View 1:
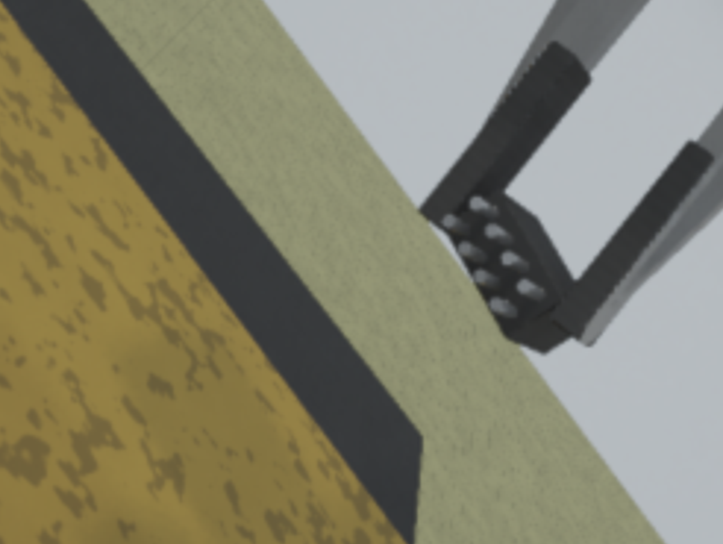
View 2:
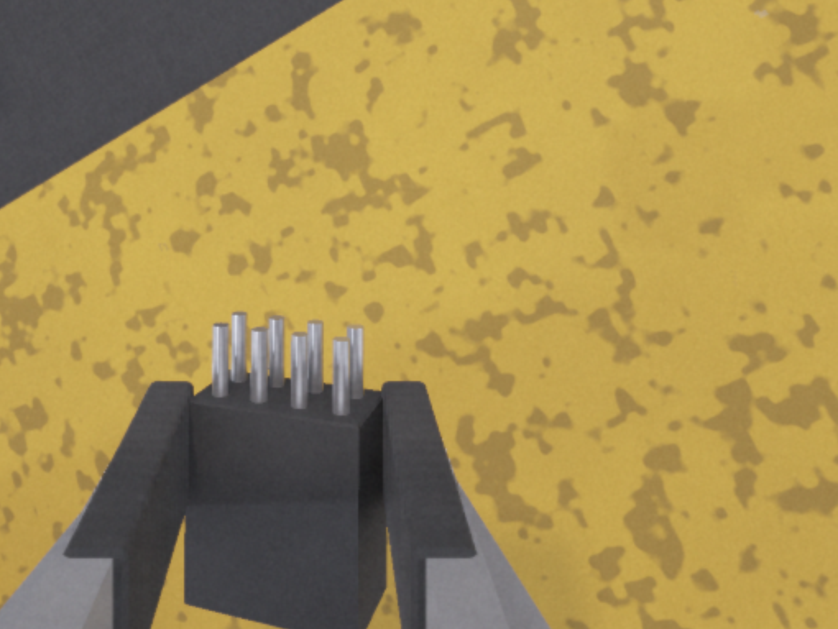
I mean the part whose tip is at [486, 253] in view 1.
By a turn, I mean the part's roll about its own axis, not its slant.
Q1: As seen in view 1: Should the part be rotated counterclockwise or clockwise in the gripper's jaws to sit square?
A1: counterclockwise
